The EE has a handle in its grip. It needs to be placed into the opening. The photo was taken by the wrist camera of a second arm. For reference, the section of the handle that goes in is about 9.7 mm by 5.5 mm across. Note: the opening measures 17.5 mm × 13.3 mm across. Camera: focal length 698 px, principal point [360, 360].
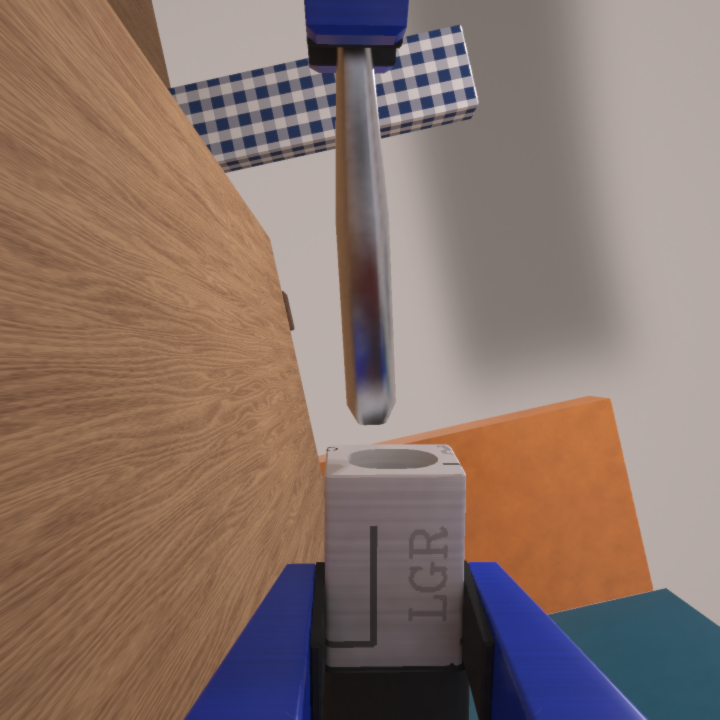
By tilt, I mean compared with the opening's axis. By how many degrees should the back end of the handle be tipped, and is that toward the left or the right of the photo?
3°, toward the right.
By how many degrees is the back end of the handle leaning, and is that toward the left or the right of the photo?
3°, toward the left.
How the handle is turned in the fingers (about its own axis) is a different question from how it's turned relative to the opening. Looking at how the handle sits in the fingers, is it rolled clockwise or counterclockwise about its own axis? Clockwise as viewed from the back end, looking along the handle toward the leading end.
clockwise
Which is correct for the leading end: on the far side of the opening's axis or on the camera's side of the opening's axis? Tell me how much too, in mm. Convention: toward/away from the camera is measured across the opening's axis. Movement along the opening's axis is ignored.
far side, 6 mm
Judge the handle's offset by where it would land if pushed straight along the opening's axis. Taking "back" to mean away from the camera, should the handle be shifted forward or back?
forward
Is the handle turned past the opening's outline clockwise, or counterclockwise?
clockwise
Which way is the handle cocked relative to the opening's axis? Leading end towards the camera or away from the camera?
away
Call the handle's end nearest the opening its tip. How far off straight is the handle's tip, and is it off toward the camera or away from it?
10°, away from the camera
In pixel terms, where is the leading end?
[372, 421]
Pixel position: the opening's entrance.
[391, 458]
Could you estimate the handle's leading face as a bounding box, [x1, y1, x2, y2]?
[357, 418, 386, 425]
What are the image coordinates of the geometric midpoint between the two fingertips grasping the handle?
[353, 56]
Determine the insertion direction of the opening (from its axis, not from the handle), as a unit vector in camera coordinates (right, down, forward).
[0.00, 0.99, 0.14]
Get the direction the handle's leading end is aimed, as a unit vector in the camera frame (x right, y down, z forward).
[0.05, 0.95, 0.31]
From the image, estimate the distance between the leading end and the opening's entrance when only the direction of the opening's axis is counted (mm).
6 mm
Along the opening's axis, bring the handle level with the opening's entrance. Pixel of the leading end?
[372, 449]
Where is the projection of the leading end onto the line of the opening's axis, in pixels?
[392, 429]
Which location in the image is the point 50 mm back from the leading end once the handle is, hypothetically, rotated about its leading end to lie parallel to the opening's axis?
[372, 160]
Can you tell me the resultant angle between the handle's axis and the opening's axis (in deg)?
11°
